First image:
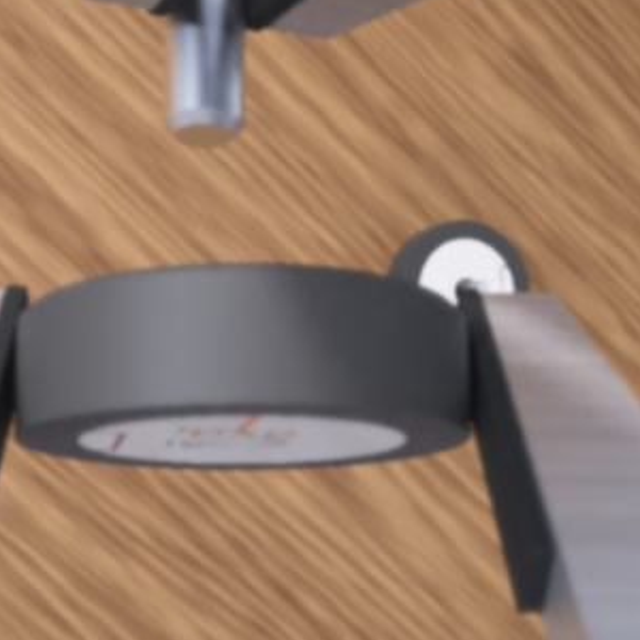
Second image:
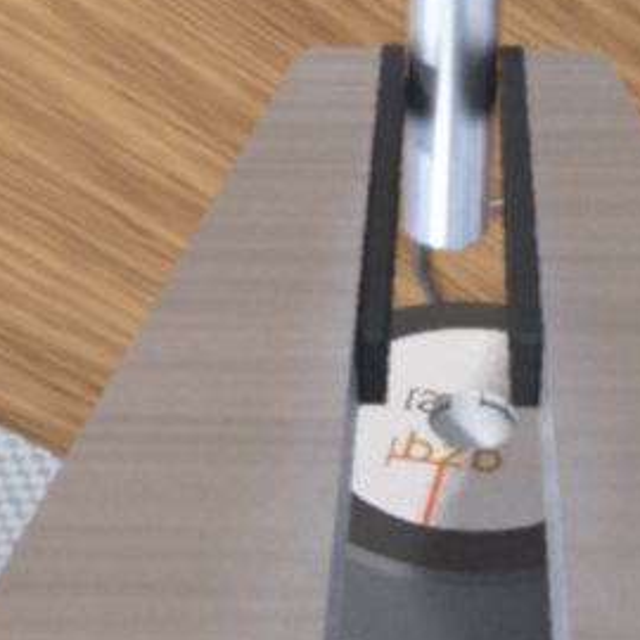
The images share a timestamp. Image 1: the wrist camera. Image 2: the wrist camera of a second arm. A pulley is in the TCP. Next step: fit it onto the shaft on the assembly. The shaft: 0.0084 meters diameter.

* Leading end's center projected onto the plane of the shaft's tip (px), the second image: [482, 245]
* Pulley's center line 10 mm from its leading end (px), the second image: [469, 497]
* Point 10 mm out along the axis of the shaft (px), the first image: [202, 228]
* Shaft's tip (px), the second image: [445, 234]
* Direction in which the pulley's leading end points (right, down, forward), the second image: [0.01, -0.91, -0.42]
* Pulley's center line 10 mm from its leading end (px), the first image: [242, 423]
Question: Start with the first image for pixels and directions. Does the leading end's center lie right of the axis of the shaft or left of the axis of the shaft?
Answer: Right
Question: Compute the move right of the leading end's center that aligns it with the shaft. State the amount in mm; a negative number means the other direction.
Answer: -3.9
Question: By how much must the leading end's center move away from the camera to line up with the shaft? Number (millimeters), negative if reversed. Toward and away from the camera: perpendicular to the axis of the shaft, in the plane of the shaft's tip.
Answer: 0.4
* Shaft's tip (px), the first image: [203, 136]
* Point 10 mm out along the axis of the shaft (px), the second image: [440, 324]
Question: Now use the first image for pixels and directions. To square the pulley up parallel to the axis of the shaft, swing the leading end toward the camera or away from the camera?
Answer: Away
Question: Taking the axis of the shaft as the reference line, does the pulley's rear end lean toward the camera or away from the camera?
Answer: Away
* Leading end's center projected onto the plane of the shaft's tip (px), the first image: [242, 134]
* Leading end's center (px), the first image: [241, 322]
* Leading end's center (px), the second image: [472, 418]
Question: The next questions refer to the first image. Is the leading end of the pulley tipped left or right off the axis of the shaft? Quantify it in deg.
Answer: 0°
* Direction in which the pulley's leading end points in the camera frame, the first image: [0.00, -0.98, 0.22]
